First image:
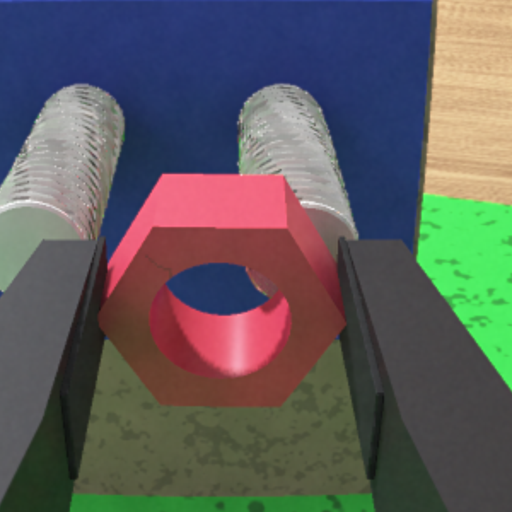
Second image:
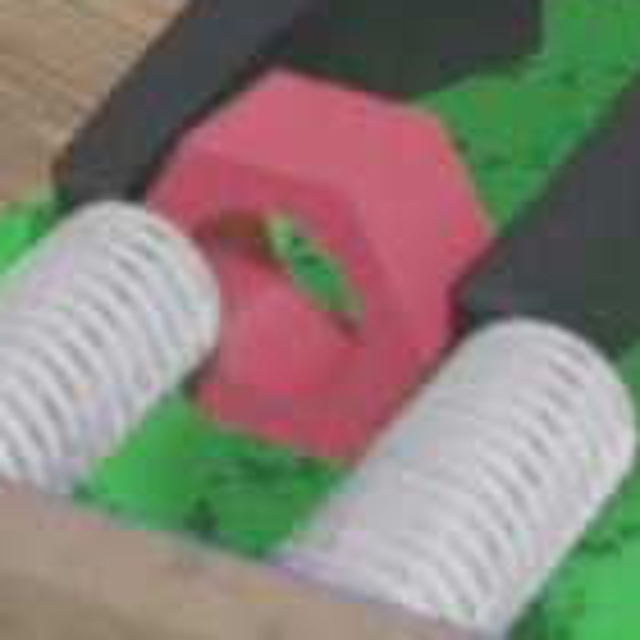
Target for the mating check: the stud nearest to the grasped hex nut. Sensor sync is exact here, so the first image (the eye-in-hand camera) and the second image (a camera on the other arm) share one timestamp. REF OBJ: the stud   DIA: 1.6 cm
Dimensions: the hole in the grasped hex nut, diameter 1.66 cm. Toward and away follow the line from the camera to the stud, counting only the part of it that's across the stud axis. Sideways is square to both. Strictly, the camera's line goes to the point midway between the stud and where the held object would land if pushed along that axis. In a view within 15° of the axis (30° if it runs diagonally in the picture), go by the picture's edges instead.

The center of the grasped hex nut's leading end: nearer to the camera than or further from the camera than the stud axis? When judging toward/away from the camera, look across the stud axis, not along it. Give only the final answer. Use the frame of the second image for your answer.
Nearer

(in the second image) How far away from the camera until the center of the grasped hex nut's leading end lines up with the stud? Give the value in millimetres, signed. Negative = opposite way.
+6.8

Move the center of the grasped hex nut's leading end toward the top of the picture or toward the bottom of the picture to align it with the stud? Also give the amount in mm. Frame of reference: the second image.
Up, 7.9 mm

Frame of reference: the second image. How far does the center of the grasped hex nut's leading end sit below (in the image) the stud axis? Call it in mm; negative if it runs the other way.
+7.9

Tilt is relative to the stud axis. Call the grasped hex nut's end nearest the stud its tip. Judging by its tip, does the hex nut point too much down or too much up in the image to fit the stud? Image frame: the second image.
up
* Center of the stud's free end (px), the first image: (302, 257)
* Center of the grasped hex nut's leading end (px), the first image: (223, 262)
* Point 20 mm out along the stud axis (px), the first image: (316, 341)
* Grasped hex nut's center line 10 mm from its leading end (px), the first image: (220, 305)
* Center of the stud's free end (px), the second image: (140, 286)
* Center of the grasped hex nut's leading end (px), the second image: (266, 306)
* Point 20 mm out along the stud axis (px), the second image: (266, 172)
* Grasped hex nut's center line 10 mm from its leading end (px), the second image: (331, 251)
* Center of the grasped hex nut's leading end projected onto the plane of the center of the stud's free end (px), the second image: (254, 318)
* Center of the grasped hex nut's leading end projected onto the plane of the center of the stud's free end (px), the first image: (223, 255)

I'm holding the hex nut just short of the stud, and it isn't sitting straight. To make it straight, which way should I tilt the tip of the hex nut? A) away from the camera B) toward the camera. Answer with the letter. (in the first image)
A

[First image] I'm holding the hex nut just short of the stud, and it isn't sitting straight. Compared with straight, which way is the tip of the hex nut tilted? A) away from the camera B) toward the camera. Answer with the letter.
B
